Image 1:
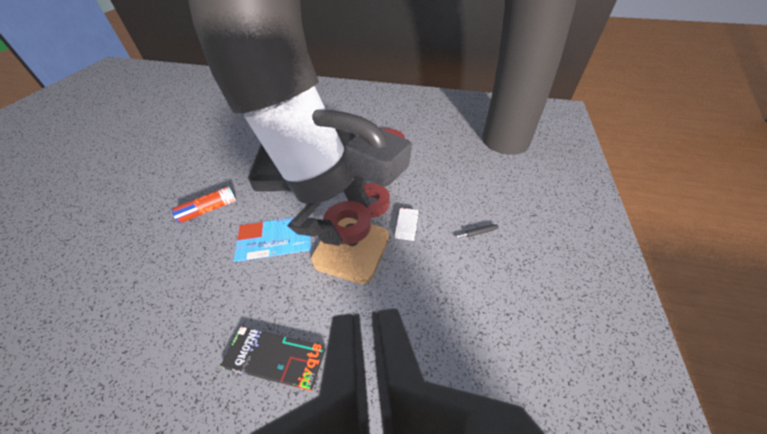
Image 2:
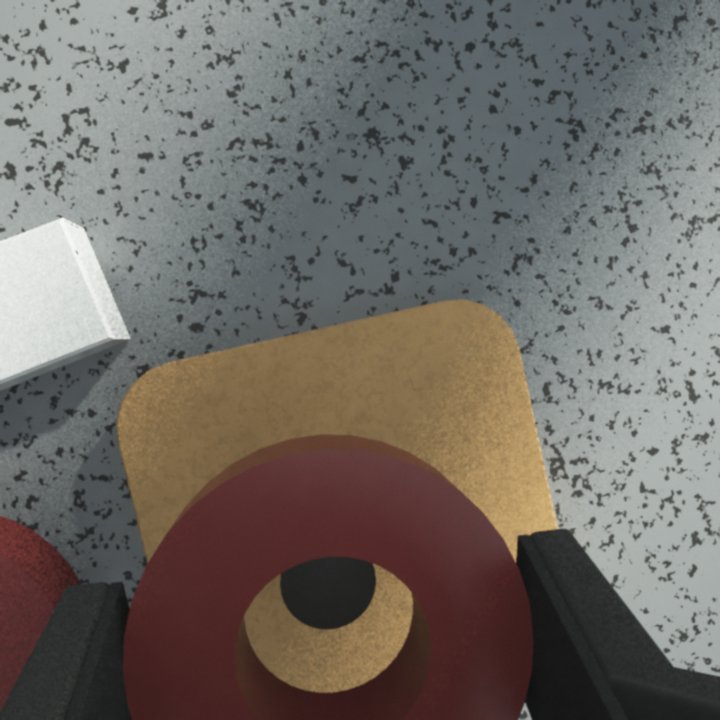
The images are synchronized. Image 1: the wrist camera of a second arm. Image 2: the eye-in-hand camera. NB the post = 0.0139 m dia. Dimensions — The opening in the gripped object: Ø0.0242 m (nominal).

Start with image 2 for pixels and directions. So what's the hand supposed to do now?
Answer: It's lined up and straight, so slide it straight on.
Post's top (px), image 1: [350, 228]
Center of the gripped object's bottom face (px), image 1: [348, 226]
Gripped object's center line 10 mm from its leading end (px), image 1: [347, 220]
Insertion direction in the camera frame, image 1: [0.01, 0.67, 0.75]
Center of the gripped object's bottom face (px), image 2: [329, 609]
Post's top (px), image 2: [328, 582]
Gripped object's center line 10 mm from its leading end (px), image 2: [332, 642]
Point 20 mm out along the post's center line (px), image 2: [335, 646]
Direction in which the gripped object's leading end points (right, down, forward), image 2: [-0.09, -0.03, 1.00]
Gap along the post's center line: 1.3 mm
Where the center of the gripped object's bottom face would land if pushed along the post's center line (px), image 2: [329, 605]
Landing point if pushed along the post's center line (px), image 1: [348, 226]
